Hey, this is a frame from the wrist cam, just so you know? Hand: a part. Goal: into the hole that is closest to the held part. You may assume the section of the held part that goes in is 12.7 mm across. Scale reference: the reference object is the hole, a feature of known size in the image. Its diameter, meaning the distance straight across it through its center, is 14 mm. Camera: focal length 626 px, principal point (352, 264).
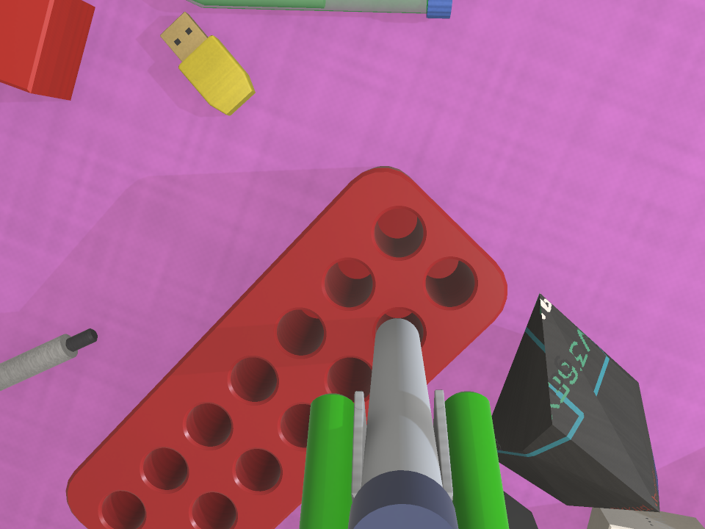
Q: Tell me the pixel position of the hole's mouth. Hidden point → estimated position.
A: (399, 333)

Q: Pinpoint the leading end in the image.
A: (397, 338)

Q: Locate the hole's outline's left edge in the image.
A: (375, 333)

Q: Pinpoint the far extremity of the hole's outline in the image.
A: (400, 356)

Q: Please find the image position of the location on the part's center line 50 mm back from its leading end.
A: (399, 406)

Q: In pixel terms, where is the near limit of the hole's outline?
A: (398, 309)

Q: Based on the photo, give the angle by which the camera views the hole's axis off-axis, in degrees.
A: 16°

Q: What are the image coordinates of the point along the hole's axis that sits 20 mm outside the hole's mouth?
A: (400, 354)

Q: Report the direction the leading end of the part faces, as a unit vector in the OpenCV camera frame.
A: [0.06, -0.17, 0.98]

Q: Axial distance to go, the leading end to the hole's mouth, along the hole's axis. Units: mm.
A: 2.3 mm

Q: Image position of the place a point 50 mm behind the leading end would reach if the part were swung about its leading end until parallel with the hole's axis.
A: (399, 406)

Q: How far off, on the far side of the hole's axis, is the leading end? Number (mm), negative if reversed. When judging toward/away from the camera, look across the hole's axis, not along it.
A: 1.0

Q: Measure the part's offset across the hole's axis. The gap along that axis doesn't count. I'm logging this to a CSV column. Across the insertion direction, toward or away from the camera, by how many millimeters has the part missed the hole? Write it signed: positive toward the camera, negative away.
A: -1.0

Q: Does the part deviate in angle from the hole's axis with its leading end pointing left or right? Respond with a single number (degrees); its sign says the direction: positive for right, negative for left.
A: 0
